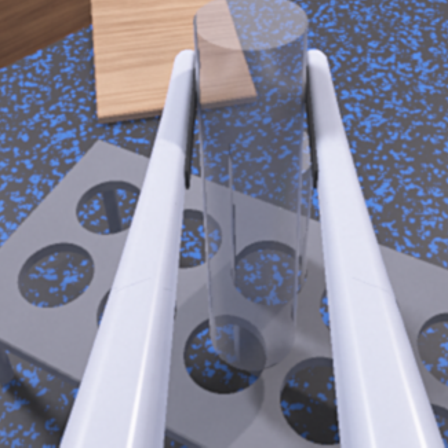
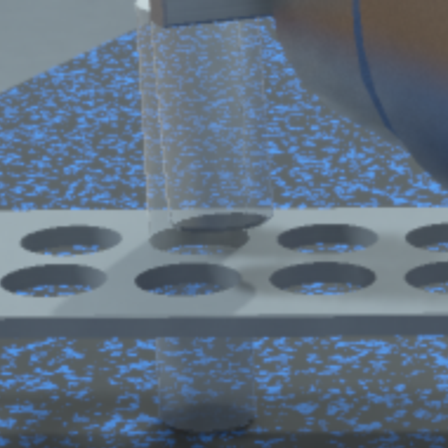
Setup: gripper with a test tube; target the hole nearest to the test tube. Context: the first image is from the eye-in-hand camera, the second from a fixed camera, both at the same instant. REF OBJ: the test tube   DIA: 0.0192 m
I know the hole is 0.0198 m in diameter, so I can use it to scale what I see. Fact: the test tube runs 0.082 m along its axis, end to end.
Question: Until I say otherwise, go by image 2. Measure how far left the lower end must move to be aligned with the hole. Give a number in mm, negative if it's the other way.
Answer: +6.6
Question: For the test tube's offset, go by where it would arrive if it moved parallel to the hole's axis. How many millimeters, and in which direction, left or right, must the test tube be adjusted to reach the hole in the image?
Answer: 6.6 mm, left
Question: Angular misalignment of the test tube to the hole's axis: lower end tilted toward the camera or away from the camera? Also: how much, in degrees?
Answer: 5° toward
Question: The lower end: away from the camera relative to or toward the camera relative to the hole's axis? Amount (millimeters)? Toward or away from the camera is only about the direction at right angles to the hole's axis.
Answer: 1.0 mm away
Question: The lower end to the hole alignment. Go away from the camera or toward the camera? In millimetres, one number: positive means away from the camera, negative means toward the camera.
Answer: -1.0
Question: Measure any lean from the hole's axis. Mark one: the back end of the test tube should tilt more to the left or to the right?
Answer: right
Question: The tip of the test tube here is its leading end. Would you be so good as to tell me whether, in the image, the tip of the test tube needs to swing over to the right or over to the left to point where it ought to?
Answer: It needs to swing 2° over to the left.
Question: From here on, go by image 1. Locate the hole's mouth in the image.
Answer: (225, 352)
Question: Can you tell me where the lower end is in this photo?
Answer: (253, 334)
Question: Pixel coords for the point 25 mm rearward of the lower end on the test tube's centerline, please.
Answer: (252, 257)
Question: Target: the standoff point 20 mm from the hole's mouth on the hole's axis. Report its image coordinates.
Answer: (223, 304)
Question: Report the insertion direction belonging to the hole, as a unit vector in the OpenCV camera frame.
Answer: [0.01, 0.80, 0.60]
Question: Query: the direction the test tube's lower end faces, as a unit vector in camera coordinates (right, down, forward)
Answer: [0.01, 0.86, 0.51]
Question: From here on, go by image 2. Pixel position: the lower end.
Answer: (221, 222)
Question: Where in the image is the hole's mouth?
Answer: (188, 279)
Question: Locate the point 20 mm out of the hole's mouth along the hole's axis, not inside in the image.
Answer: (182, 172)
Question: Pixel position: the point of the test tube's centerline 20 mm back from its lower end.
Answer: (212, 112)
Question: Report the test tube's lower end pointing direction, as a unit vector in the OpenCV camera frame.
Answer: [0.06, 0.93, 0.36]
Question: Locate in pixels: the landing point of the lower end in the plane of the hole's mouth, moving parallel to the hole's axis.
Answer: (224, 276)
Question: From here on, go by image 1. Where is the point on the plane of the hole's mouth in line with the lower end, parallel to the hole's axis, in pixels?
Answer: (253, 358)
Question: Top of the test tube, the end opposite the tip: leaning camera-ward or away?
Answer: Away
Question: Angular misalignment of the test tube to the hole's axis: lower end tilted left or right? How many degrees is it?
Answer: 0°
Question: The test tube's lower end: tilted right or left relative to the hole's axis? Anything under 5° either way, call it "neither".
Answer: neither
